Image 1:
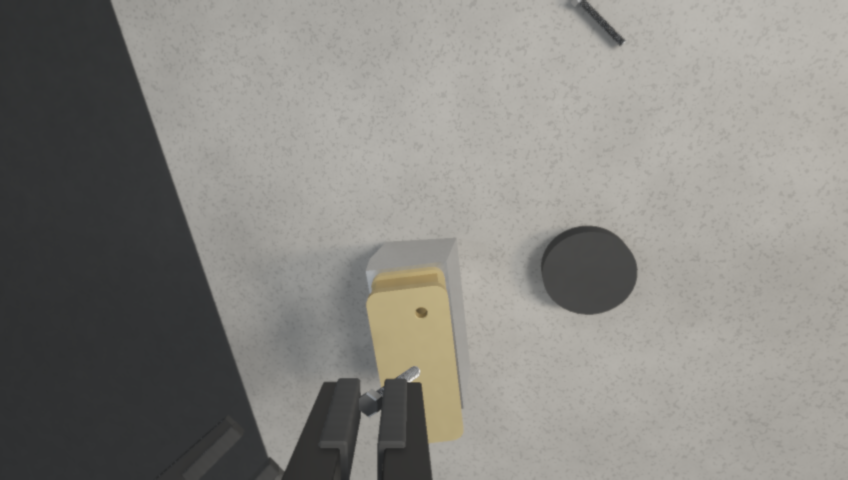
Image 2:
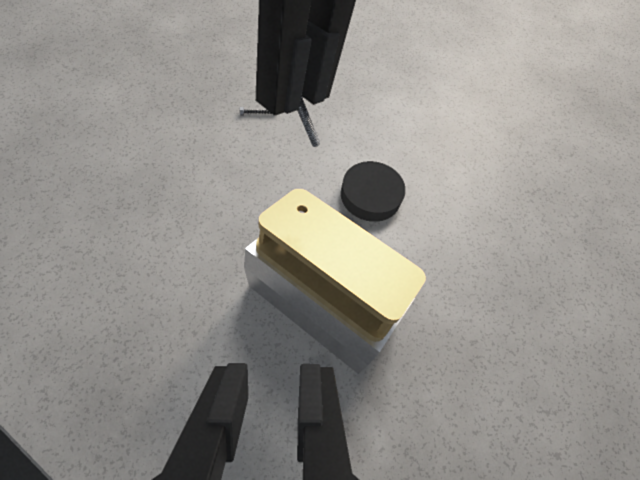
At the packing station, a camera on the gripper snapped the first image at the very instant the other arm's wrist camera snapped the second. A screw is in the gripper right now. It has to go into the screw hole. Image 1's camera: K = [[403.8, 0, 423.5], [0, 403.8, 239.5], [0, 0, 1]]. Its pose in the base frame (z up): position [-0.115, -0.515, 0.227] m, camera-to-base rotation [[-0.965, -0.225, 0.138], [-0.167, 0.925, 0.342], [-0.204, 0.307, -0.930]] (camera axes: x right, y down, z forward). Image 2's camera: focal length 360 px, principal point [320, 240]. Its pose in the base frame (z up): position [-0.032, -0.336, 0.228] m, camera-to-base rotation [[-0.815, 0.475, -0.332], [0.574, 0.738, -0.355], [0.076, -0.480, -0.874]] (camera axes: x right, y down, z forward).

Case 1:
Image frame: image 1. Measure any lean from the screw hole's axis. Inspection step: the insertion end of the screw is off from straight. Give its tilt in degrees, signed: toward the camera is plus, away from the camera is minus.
-17°

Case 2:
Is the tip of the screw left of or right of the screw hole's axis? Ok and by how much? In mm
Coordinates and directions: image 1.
Left, 2.6 mm

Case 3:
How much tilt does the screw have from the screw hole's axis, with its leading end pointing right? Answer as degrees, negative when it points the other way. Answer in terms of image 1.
+25

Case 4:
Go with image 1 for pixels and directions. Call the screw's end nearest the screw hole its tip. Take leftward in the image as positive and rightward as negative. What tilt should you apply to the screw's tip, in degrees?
25°

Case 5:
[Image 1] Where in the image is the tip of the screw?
[415, 371]

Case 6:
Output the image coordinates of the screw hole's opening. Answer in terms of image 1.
[421, 313]

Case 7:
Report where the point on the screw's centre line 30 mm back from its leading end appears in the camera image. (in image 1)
[369, 403]

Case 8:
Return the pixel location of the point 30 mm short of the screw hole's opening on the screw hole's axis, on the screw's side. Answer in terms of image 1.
[422, 349]

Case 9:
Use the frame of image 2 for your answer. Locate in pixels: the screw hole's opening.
[302, 209]

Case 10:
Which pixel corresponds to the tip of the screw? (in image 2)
[316, 144]

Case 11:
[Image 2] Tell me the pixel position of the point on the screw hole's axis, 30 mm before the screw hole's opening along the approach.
[313, 165]

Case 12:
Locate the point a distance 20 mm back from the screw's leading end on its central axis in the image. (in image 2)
[301, 107]

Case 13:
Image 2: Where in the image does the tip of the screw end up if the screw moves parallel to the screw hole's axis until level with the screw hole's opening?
[299, 211]

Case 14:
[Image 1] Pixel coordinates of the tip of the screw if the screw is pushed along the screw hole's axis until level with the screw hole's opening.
[415, 313]
